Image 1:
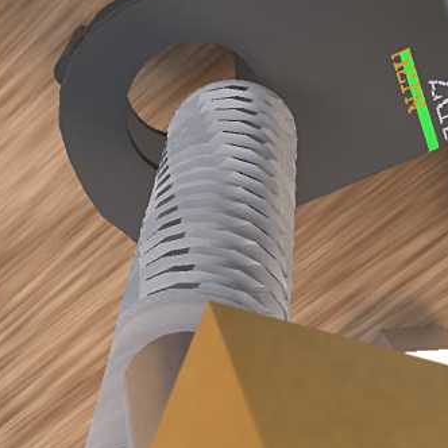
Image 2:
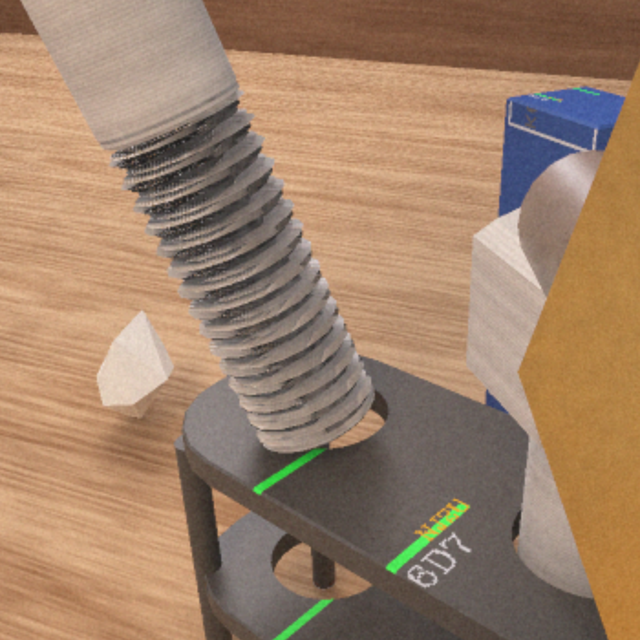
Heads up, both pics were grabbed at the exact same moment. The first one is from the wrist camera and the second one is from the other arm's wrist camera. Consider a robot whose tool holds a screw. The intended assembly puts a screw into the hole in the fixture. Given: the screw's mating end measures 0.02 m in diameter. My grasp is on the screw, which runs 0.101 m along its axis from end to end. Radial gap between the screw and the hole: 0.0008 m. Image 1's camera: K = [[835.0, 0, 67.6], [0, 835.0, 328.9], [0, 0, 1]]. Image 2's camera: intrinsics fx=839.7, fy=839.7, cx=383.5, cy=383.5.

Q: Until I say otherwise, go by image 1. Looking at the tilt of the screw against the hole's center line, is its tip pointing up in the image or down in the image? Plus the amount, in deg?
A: up, 18 deg

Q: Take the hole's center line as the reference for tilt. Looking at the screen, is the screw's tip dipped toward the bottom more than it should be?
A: No

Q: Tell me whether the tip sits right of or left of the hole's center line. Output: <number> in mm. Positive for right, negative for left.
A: 6

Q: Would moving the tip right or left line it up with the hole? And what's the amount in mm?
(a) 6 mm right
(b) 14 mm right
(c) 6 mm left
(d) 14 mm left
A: c

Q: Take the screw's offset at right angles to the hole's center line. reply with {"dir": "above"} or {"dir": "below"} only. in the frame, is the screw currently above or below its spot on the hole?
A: {"dir": "below"}

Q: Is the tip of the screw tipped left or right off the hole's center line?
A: right

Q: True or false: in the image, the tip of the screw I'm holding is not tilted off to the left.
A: True
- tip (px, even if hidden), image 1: (232, 136)
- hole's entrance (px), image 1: (193, 112)
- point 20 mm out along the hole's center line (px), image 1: (204, 140)
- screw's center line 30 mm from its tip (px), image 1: (213, 255)
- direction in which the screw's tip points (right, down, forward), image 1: [0.22, -0.67, 0.71]
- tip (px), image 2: (317, 415)
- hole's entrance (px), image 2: (323, 410)
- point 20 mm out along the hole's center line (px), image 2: (317, 299)
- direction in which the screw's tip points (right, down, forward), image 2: [0.35, 0.81, 0.47]
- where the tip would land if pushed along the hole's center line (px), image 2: (318, 433)
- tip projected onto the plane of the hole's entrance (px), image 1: (229, 132)
